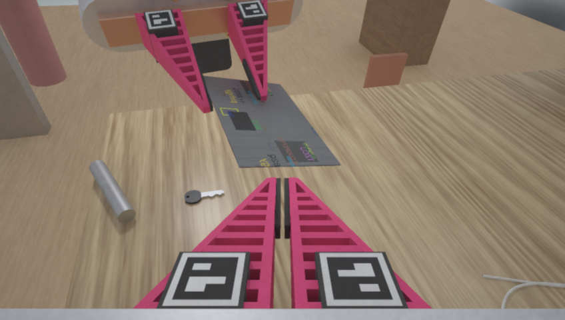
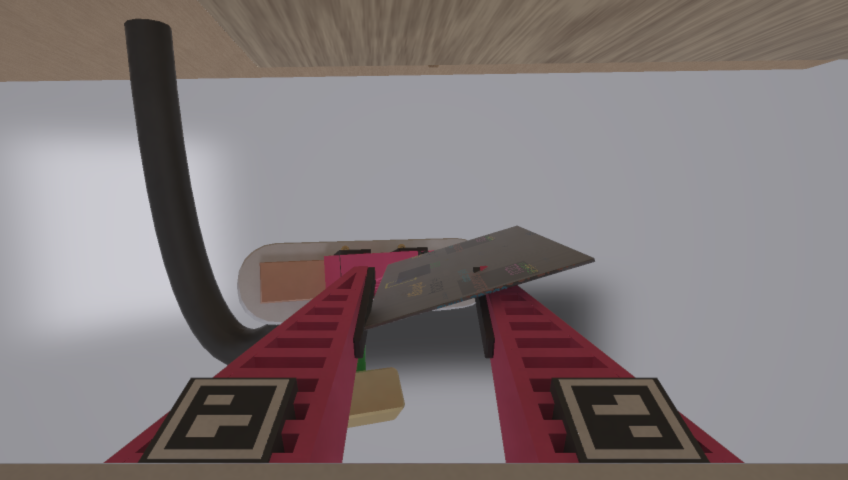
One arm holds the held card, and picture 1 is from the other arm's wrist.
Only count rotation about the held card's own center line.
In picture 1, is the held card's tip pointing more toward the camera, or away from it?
Toward
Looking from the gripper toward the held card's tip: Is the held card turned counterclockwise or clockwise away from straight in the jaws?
Counterclockwise
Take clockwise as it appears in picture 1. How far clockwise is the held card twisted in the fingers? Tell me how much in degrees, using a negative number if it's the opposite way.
17
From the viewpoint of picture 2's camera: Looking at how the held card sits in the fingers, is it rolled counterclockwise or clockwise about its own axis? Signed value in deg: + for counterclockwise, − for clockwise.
17
